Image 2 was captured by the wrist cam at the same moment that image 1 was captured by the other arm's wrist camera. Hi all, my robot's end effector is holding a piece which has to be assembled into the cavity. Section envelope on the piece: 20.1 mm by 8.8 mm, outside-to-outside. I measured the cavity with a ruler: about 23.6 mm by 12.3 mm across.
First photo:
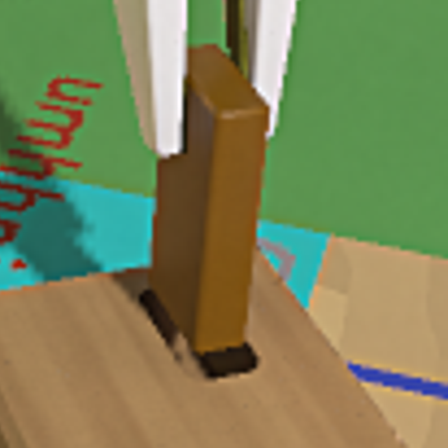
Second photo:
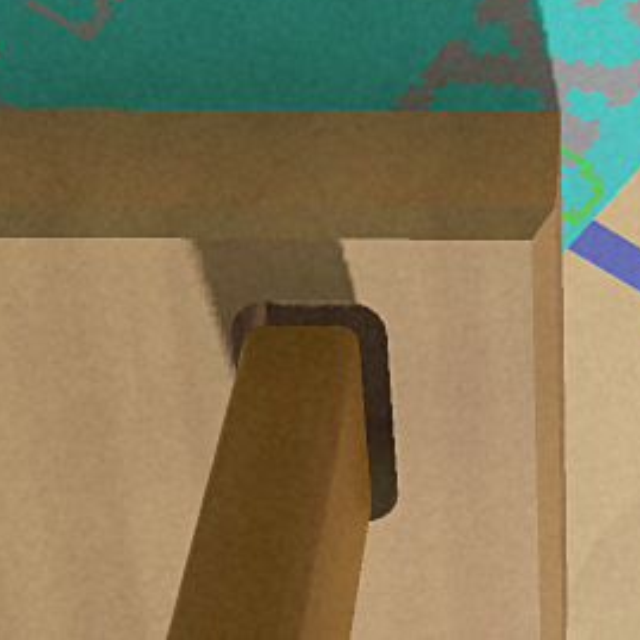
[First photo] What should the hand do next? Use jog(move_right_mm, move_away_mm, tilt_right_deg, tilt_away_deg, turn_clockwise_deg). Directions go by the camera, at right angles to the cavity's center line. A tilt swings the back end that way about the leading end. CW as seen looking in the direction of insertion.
jog(0.7, -1.2, 0, 0, 0)

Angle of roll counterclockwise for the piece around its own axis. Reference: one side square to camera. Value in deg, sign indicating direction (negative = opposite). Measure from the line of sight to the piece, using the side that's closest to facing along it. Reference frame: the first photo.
26
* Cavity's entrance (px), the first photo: (198,329)
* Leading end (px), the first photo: (195,313)
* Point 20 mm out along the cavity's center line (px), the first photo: (209,219)
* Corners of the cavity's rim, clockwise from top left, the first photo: (133,291), (204,278), (266,369), (190,384)
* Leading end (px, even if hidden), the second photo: (311,419)
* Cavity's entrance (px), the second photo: (316,415)
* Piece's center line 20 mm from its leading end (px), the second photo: (271,610)
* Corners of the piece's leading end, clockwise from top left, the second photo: (253,326), (350,327), (365,506), (273,506)
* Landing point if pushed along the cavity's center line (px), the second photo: (314,402)
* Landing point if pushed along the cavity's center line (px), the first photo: (194,323)

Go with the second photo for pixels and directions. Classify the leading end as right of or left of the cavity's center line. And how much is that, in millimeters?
0 mm

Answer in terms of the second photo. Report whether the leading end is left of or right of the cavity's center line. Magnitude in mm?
0 mm
